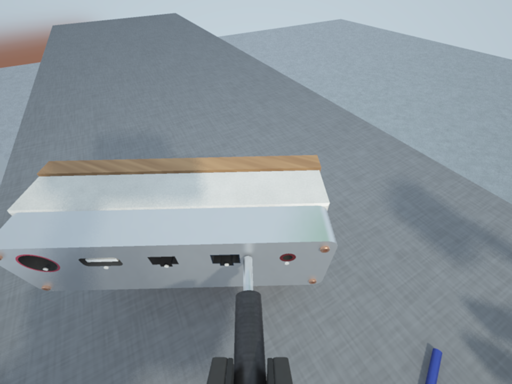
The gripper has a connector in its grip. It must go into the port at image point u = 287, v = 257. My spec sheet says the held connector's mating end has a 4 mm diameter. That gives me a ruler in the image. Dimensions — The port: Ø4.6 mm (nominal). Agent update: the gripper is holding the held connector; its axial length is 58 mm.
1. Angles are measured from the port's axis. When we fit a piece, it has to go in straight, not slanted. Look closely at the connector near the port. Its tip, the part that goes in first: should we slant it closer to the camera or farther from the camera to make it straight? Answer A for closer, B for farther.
A
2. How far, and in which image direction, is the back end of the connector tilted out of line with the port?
1.8° to the right
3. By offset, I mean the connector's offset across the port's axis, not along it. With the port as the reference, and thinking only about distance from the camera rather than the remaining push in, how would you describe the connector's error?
Closer to the camera than the target
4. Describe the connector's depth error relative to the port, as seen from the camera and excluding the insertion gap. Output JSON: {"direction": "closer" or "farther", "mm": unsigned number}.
{"direction": "closer", "mm": 2.5}
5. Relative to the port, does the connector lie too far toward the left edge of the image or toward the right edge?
It lies too far toward the left edge.
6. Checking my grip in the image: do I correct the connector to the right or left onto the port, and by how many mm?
Right, 18.2 mm
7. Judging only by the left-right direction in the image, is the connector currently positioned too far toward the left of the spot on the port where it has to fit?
Yes
